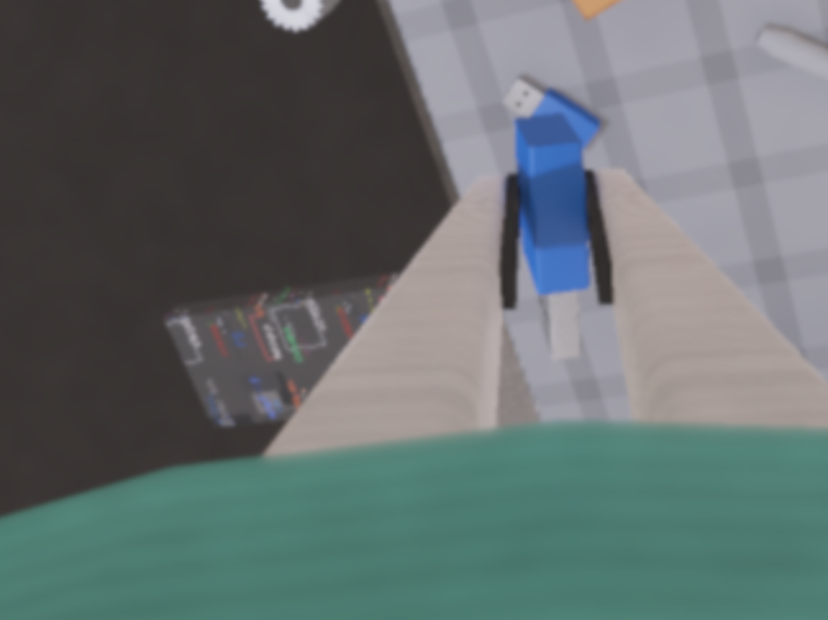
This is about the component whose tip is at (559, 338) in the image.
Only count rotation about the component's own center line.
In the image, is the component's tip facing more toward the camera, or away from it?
Away

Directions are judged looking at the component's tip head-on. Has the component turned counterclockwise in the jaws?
No
